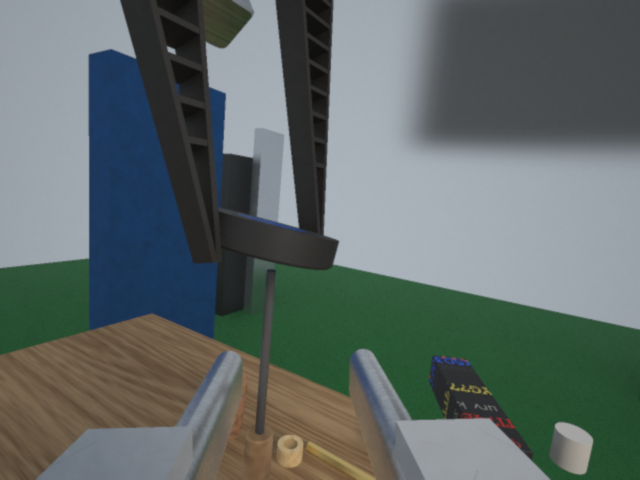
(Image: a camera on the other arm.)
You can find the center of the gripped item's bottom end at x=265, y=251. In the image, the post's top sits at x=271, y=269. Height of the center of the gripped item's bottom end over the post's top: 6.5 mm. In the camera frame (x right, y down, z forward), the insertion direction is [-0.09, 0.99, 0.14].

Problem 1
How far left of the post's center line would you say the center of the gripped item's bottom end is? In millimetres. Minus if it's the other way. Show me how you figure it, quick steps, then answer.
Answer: Leading end at x=265, y=251, post at x=271, y=269
Gap along the axis ≈ 6.5 mm
Pushed straight on, it lands at x=264, y=271
Its miss has a component of 7.0 px left
Scale that way ≈ 3.17 px/mm
Offset = 7.0 / 3.17 = 2.2 mm
Answer: +2.2
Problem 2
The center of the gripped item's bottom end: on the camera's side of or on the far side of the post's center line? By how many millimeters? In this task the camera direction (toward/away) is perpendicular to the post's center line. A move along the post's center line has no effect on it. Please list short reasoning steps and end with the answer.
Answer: Leading end at x=265, y=251, post at x=271, y=269
Gap along the axis ≈ 6.5 mm
Pushed straight on, it lands at x=264, y=271
Its miss has a component of 2.0 px towards the camera
Scale that way ≈ 0.75 px/mm
Offset = 2.0 / 0.75 = 2.7 mm
Answer: camera's side, 2.7 mm
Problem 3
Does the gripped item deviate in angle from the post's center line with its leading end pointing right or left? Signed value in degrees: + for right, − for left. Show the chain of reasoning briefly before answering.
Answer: Leading end at x=265, y=251
10 mm back along its center line: x=273, y=220
If it were straight, that would be at x=268, y=219
The difference has a component of 5.9 px right
At about 3.27 px/mm, that's 5.9 / 3.27 = 1.8 mm
Its tail end leans asin(1.8 / 10) = 10° that way, so its leading end points left
Answer: -10
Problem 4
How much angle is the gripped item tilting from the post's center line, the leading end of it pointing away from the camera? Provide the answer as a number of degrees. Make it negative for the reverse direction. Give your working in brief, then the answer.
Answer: If it were straight, the gripped item would be seen about 79° from end-on
It's seen about 83° from end-on
Its tail end leans 83 - 79 = 4° away from the camera, so its leading end points towards the camera
Answer: -4
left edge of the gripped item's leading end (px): x=196, y=233
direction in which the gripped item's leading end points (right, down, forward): [-0.26, 0.96, 0.05]
